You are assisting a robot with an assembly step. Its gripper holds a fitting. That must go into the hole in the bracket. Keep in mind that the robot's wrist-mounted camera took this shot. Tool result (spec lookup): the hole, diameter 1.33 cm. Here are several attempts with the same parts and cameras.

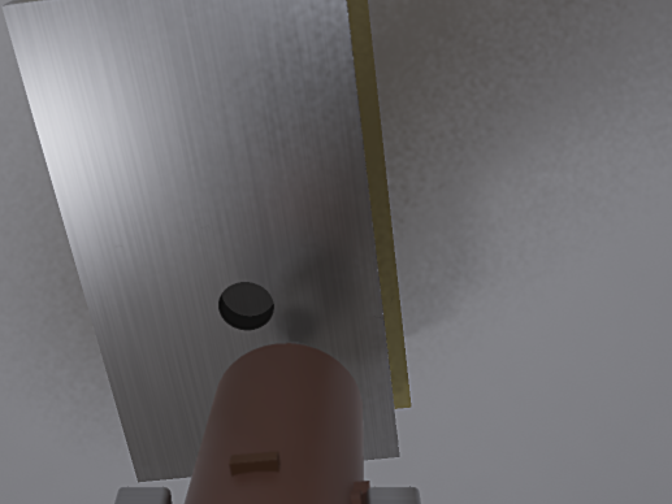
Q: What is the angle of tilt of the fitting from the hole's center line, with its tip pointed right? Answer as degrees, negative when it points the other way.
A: 2
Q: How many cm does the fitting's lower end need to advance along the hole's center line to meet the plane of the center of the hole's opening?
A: 0.82 cm

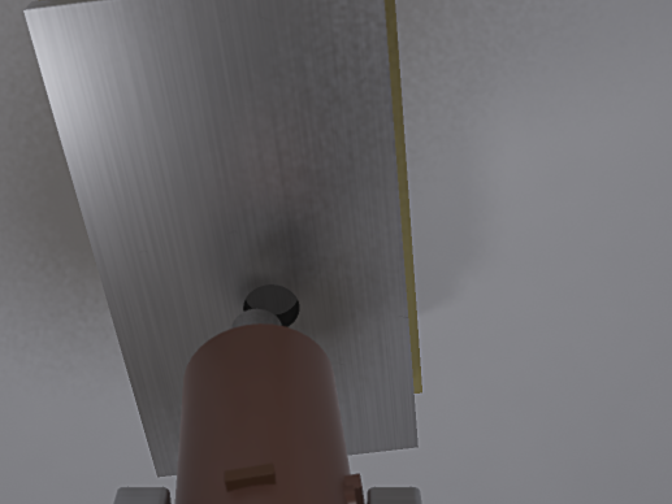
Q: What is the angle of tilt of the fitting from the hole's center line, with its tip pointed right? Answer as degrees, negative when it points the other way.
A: -3
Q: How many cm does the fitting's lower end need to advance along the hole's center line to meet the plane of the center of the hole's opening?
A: 0.69 cm
